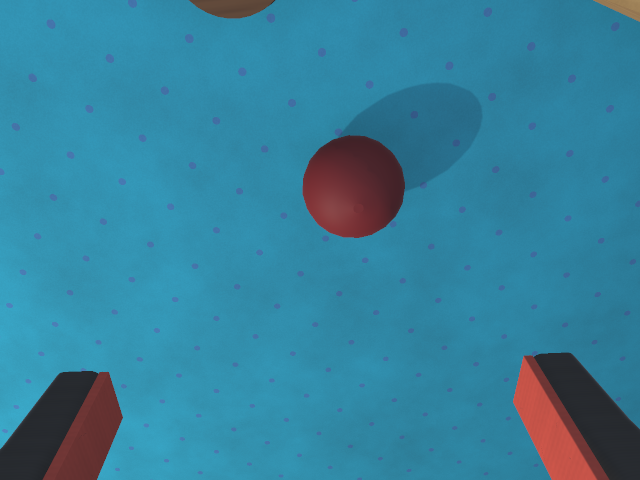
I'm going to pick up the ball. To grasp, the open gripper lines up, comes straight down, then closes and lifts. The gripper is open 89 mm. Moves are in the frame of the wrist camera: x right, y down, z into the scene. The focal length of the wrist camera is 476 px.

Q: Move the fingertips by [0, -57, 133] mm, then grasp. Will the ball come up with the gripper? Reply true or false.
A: true

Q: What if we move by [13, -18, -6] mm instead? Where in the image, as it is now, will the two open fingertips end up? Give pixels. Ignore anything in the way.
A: [166, 315] and [591, 300]

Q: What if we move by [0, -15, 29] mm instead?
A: [161, 307] and [474, 296]

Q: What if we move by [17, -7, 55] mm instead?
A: [238, 319] and [500, 309]

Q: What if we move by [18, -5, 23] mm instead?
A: [220, 347] and [547, 335]
